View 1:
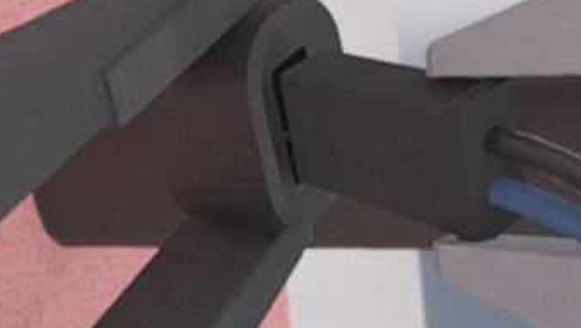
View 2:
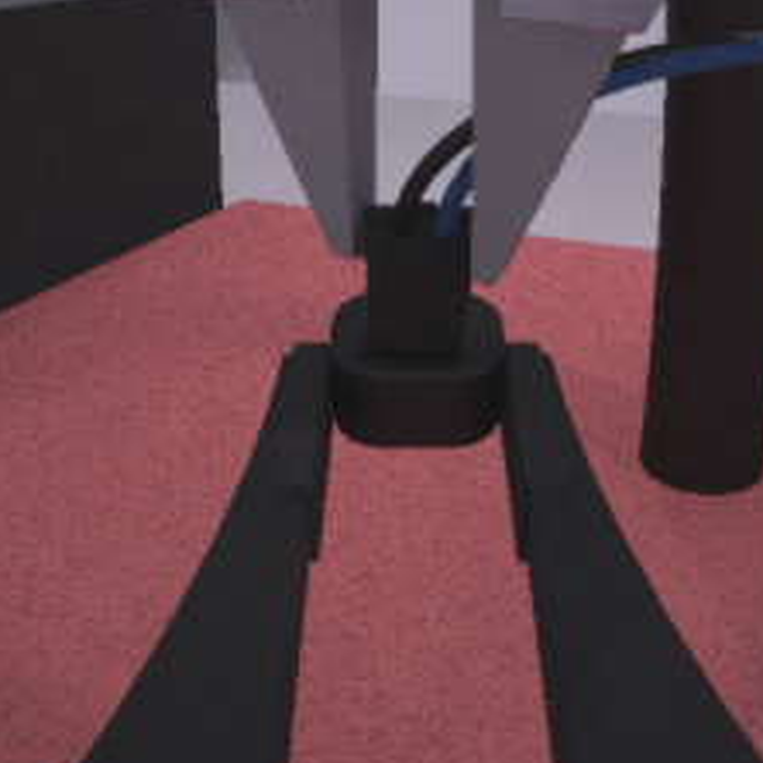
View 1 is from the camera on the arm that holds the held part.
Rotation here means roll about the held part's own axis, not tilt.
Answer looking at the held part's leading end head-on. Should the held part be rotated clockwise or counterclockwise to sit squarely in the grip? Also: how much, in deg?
counterclockwise, 21°

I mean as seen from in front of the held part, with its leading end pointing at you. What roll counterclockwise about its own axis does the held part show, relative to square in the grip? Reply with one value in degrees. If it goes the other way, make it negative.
-21

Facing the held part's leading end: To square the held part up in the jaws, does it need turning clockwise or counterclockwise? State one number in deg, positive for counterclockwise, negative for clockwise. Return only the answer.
21

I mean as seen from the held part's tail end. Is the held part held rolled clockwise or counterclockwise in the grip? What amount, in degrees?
counterclockwise, 21°
